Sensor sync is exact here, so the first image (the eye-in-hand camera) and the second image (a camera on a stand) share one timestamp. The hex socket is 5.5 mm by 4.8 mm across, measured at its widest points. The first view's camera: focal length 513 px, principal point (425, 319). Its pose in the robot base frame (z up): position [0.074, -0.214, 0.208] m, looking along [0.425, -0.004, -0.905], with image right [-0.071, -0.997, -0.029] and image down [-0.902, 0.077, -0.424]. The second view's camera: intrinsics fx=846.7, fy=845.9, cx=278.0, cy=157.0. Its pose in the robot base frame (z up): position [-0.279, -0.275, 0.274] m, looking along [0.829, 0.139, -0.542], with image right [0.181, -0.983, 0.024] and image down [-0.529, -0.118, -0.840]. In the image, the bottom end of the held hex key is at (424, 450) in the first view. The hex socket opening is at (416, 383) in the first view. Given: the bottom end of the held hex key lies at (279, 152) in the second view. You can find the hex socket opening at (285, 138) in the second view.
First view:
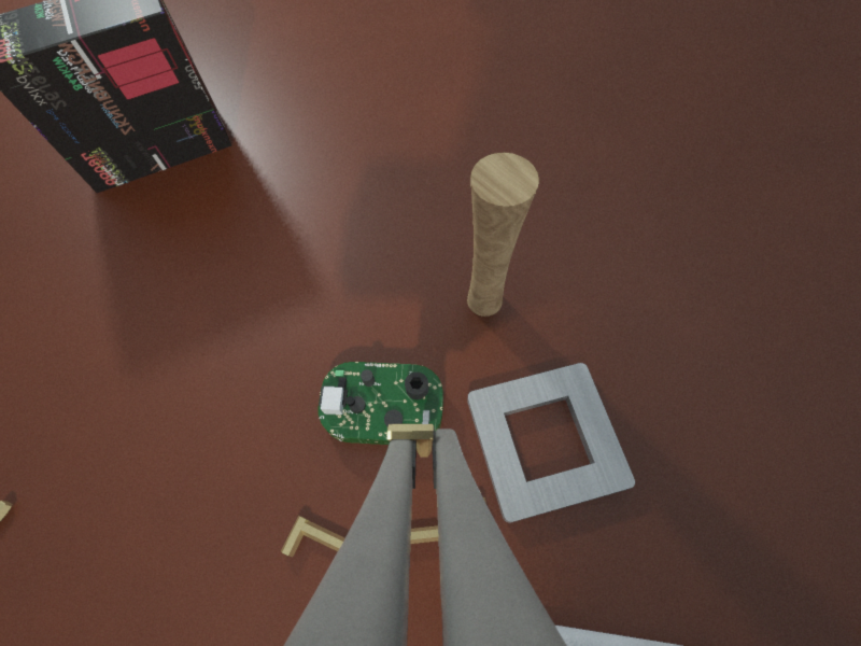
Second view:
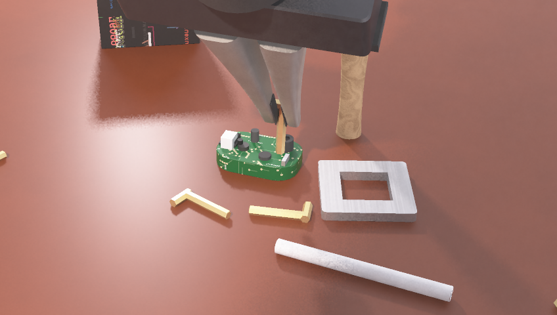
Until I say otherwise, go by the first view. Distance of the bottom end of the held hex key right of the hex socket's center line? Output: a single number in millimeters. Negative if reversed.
3
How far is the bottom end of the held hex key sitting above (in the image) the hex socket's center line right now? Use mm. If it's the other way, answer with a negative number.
-27
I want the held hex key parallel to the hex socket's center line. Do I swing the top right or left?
left
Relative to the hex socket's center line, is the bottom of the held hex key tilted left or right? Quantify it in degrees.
left, 1.9°
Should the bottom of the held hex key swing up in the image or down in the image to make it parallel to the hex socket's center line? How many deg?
down, 1.0°
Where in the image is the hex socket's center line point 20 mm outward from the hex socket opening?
(413, 365)
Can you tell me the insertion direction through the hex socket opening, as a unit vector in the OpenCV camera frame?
[0.03, 0.42, 0.91]
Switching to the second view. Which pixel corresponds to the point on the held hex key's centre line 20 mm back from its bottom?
(281, 121)
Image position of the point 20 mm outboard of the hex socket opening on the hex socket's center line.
(286, 108)
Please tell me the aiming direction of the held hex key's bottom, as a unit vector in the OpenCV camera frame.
[-0.05, 0.83, 0.56]
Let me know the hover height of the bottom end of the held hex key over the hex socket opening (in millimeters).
8 mm
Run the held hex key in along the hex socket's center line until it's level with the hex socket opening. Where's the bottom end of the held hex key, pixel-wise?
(279, 163)
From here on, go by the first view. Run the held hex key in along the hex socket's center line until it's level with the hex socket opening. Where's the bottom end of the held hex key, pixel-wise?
(424, 454)
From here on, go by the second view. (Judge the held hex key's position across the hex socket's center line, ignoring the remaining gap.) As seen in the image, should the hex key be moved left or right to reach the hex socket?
Right
